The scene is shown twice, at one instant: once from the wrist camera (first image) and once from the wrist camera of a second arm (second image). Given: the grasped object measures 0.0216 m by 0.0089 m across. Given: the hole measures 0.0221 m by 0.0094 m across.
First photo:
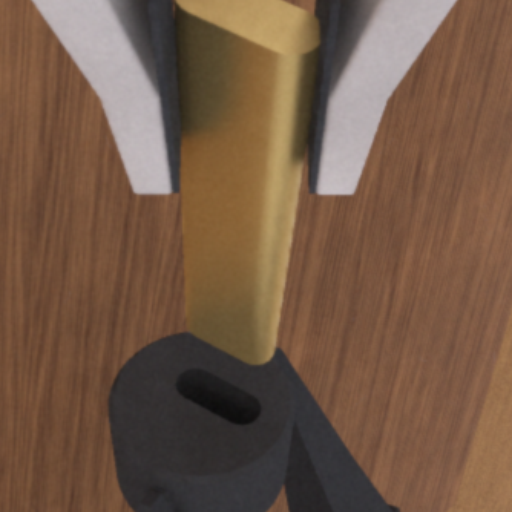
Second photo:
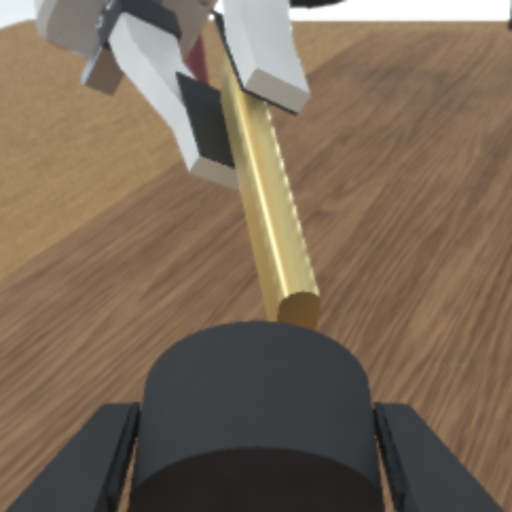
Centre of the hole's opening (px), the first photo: (218, 396)
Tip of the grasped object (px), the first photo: (230, 334)
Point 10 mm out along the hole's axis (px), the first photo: (219, 370)
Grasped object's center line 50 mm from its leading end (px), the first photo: (238, 196)
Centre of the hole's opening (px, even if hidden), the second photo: (272, 385)
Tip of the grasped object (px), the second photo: (296, 325)
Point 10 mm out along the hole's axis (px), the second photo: (271, 348)
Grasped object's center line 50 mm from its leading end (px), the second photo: (259, 171)
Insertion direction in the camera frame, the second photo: [0.03, 0.73, -0.68]
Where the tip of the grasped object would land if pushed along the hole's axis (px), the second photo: (299, 387)
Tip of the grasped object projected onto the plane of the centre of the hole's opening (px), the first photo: (228, 379)
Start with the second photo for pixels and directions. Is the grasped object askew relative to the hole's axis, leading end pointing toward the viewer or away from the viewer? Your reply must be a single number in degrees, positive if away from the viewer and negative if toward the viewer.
6
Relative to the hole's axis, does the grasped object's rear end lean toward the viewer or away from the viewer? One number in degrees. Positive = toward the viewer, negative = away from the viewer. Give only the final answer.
6
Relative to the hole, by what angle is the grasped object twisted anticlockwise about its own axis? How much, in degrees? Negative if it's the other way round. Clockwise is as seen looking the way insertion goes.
3
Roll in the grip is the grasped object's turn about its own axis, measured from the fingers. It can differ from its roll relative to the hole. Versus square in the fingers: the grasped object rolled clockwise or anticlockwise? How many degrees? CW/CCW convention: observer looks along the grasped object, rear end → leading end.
Clockwise, 30°
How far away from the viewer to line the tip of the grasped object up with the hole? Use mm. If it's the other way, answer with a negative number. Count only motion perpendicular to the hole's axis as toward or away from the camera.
-1
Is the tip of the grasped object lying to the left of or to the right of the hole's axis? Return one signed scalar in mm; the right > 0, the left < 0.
5
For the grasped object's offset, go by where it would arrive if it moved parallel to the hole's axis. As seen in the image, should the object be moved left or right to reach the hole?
Left
